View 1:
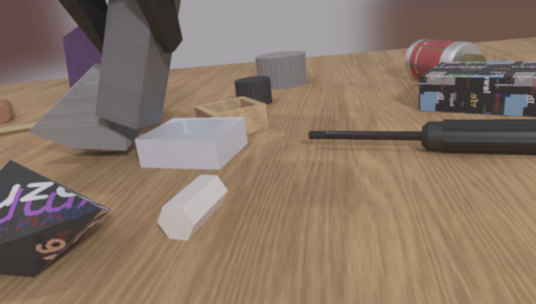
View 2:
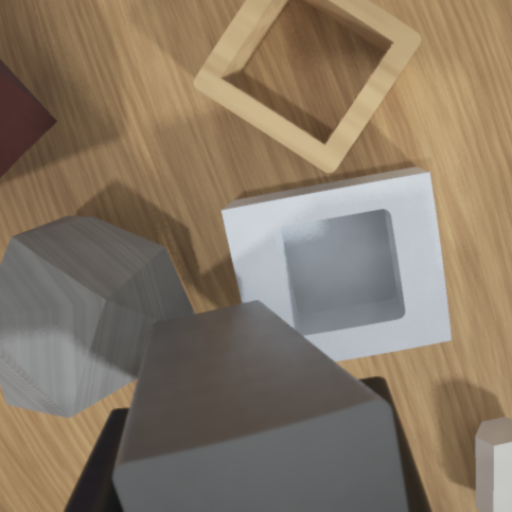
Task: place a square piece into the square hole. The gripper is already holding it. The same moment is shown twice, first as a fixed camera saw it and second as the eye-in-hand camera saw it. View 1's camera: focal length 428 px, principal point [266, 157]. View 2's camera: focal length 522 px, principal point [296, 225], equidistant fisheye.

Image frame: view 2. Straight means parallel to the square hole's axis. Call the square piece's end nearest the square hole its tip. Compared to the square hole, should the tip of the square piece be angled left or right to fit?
Right.
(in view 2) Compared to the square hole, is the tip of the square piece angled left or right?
Left.
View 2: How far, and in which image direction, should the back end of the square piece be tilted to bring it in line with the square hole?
12.8° to the left
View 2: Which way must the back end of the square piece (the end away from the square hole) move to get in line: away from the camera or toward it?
Away from the camera
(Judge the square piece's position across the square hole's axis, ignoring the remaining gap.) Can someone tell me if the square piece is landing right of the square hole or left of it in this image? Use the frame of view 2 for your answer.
It's landing left of it.
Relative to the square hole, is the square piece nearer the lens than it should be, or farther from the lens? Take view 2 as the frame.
Farther
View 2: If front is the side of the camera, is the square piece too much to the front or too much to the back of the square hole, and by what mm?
Too much to the back, 26 mm.
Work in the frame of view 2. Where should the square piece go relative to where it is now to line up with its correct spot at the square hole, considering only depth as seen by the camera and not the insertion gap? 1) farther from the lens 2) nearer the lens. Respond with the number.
2
